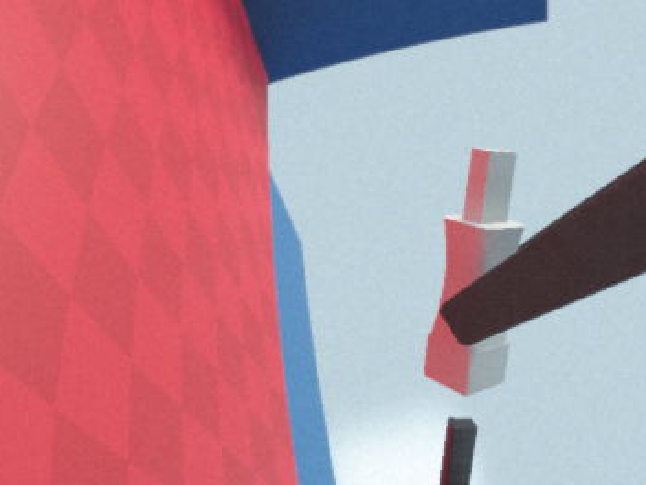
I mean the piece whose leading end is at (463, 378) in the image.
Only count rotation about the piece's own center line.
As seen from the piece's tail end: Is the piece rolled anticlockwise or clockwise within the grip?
clockwise

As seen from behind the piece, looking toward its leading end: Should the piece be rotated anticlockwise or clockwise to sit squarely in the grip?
anticlockwise
